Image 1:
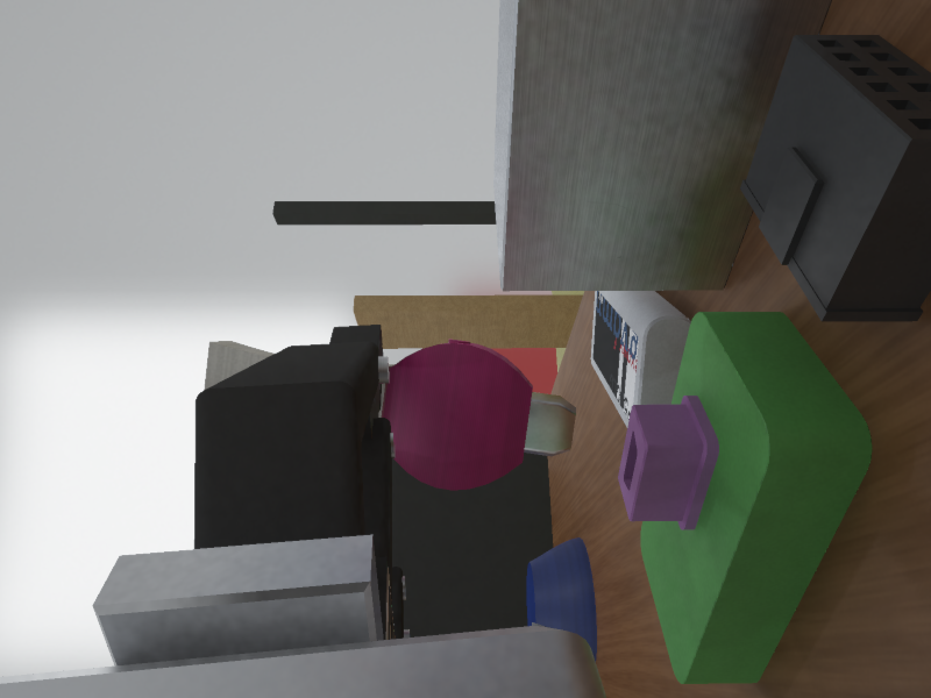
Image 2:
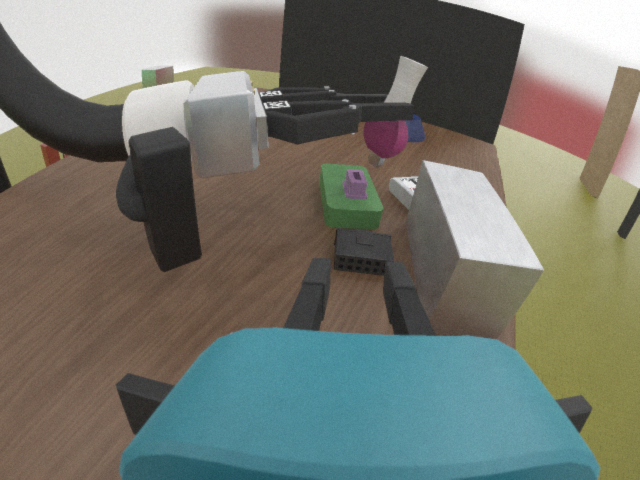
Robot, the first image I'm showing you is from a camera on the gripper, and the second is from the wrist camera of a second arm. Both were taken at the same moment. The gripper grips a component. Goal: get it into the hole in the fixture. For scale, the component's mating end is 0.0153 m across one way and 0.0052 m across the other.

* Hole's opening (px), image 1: (630, 463)
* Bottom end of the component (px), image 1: (573, 430)
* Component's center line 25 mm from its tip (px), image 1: (471, 415)
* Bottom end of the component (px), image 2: (373, 164)
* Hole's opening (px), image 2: (356, 175)
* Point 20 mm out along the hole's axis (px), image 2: (360, 153)
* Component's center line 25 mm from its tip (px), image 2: (383, 138)
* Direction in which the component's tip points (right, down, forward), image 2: [-0.27, 0.74, 0.61]
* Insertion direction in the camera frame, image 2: [-0.10, 0.79, 0.61]
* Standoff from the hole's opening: 11 mm
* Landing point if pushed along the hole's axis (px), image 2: (370, 176)
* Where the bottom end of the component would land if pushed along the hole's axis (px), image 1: (619, 429)
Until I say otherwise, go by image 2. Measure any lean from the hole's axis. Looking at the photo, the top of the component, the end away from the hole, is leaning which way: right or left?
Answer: right
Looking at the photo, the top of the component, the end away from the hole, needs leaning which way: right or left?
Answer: left
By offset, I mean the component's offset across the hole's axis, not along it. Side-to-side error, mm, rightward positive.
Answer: 12 mm
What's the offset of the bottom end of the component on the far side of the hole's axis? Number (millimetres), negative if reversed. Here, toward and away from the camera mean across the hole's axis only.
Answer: 4
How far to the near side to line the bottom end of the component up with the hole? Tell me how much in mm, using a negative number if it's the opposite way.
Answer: 4
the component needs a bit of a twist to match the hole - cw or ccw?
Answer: cw
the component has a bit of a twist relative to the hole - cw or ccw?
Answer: ccw
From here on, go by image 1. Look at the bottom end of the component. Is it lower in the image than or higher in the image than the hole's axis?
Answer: Higher
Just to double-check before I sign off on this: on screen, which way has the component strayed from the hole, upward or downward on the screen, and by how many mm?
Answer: Upward, 8 mm
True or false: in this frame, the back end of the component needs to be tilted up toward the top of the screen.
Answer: False
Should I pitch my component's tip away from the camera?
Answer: Yes.
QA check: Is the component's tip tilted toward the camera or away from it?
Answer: The tip is tilted 5° toward the camera.
